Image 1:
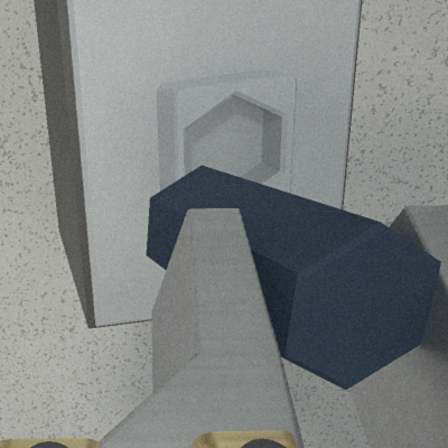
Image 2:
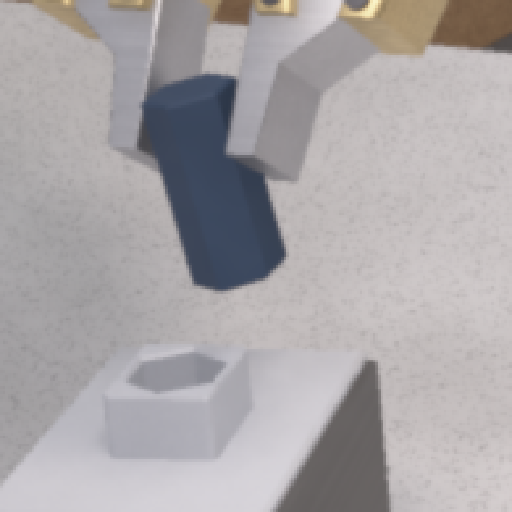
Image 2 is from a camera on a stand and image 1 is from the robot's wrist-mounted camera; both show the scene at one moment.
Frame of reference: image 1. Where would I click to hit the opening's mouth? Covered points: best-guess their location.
[235, 152]
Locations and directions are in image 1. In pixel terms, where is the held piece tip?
[194, 223]
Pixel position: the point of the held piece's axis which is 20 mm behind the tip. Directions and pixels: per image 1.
[276, 266]
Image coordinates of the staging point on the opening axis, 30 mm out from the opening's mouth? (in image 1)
[329, 201]
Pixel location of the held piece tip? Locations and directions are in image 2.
[241, 272]
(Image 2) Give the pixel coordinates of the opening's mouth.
[176, 369]
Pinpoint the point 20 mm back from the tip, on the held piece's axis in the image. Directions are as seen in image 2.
[209, 164]
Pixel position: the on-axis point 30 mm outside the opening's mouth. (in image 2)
[158, 203]
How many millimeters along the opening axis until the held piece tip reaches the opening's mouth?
15.4 mm
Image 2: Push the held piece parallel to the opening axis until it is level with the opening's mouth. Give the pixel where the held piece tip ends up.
[249, 356]
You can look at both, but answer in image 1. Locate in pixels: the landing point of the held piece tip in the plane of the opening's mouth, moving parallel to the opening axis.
[166, 195]
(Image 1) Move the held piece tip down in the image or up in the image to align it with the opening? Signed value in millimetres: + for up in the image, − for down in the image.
+7.1
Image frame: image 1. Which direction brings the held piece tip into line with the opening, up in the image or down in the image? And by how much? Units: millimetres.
7.1 mm up
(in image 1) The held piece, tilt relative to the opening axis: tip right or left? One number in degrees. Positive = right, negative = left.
-9
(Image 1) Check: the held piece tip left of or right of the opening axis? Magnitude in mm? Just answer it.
10.4 mm left
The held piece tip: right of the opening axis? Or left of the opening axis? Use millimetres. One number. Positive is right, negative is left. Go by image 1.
-10.4
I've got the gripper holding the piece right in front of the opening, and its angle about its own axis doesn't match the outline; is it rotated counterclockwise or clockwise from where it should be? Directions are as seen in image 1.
It's rotated 7° clockwise from where it should be.
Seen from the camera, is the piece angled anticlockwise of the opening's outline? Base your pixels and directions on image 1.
No
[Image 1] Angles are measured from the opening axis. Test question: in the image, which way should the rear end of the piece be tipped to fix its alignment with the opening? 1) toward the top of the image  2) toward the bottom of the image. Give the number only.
2
